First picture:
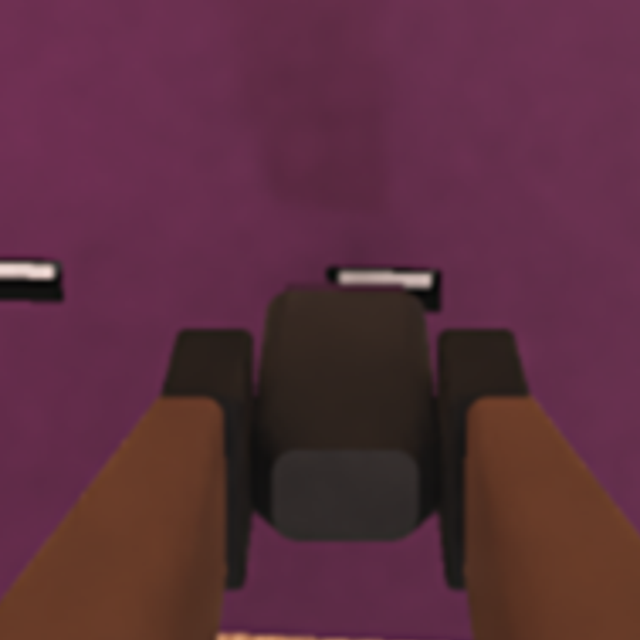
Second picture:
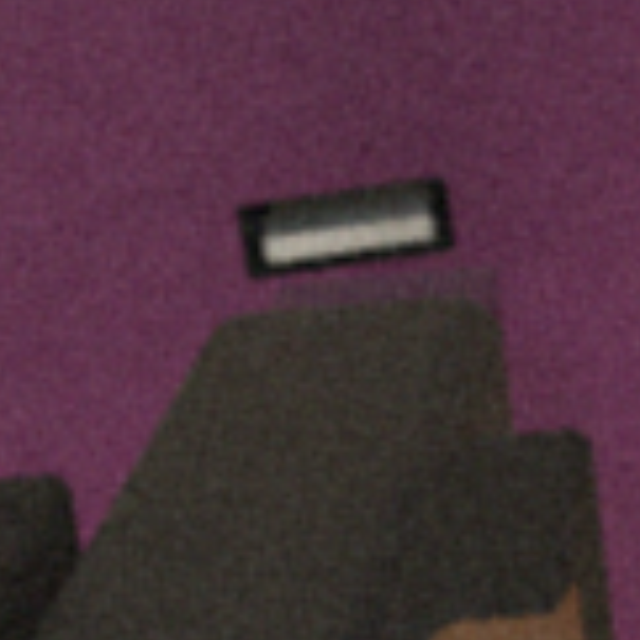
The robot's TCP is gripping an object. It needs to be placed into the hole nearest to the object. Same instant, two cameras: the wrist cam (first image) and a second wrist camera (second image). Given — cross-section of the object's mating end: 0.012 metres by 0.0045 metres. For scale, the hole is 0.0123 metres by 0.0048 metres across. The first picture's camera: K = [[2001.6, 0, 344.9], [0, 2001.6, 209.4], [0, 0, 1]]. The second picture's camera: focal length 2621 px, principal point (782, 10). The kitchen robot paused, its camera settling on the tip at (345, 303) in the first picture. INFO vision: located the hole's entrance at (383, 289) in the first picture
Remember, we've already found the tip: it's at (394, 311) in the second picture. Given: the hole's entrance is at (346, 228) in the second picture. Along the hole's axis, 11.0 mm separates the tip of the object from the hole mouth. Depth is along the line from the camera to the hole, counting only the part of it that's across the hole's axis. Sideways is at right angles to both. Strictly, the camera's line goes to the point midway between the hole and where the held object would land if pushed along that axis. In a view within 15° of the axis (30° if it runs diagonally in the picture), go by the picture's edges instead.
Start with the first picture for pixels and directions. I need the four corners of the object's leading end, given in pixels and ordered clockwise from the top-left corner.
(285, 281), (405, 281), (405, 324), (285, 324)
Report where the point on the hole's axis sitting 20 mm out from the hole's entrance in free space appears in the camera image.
(357, 348)
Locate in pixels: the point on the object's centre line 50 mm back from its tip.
(345, 494)
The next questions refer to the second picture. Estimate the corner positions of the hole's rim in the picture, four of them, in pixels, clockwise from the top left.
(234, 205), (446, 174), (457, 251), (247, 282)
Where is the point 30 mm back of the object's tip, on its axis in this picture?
(299, 549)
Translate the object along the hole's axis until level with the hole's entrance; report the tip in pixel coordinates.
(392, 250)
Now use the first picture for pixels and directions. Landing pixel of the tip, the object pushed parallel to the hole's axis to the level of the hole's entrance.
(360, 273)
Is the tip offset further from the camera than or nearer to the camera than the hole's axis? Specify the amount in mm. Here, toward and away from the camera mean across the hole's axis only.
Nearer, 0.6 mm
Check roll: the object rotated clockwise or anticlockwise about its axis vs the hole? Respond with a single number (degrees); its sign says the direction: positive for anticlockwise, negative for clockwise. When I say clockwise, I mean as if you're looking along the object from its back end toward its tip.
-1.0
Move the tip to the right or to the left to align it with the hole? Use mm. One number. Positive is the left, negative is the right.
-3.0
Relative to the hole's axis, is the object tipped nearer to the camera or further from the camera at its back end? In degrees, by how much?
Nearer, 3.6 degrees
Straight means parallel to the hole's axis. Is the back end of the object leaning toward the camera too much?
Yes
